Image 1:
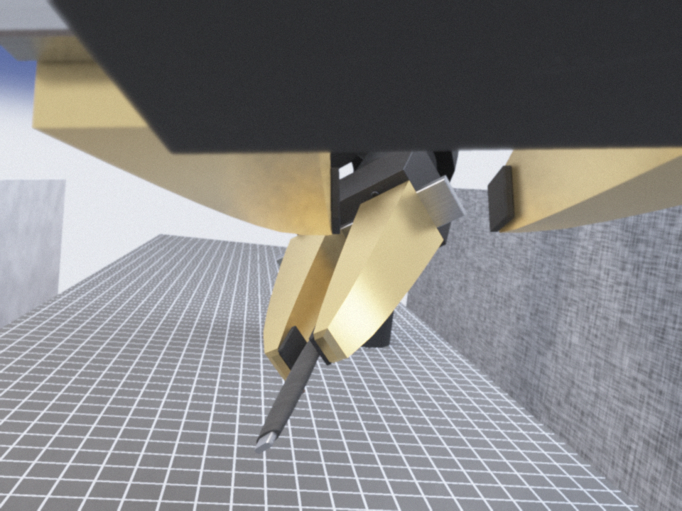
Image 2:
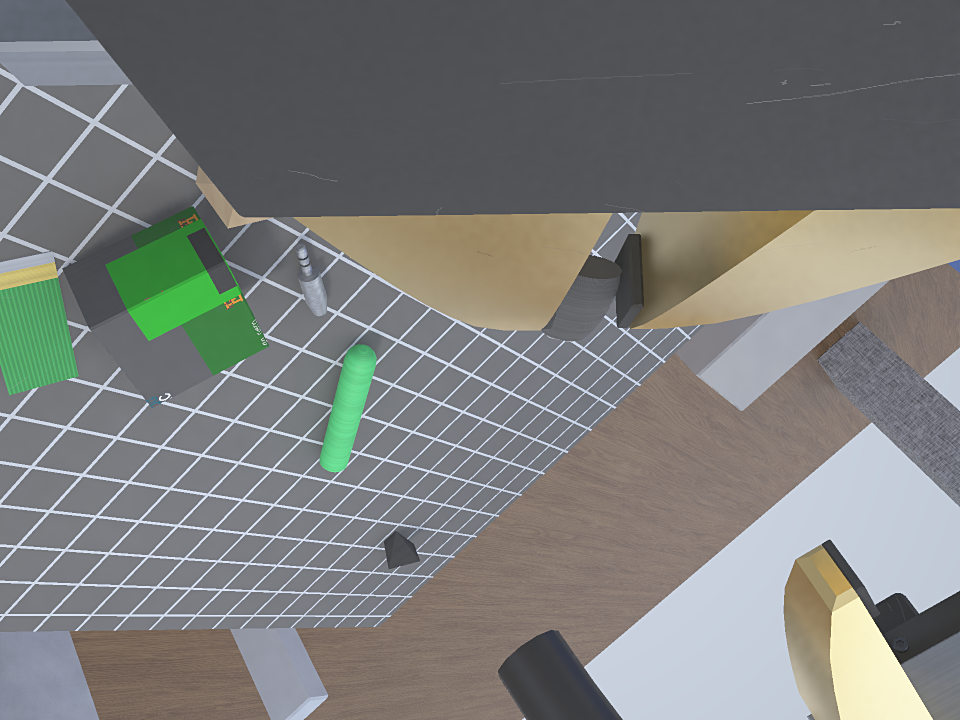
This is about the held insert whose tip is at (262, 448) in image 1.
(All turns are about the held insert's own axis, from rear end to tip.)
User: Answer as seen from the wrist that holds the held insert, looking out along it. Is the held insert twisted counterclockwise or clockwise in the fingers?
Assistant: Clockwise
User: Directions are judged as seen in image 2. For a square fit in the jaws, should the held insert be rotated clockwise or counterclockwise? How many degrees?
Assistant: Counterclockwise, 11.0 degrees
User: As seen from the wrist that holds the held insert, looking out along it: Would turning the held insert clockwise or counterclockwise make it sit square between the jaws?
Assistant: Counterclockwise
